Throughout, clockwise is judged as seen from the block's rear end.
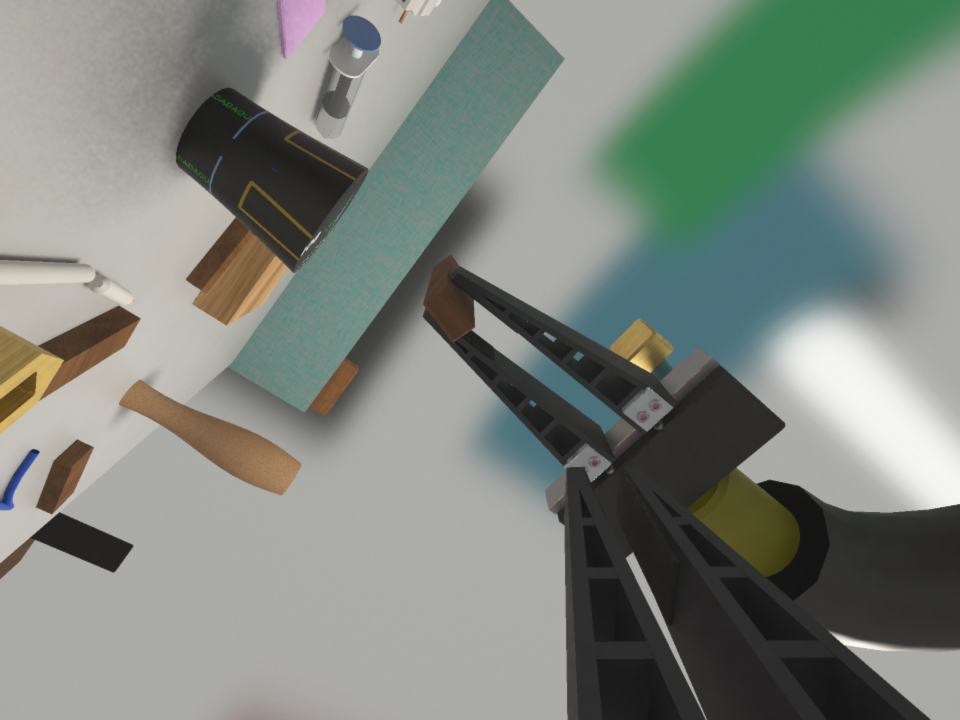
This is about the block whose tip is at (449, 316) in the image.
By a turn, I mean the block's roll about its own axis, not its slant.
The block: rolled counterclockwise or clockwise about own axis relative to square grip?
Counterclockwise

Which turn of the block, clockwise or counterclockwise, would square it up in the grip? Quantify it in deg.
Clockwise, 16 degrees
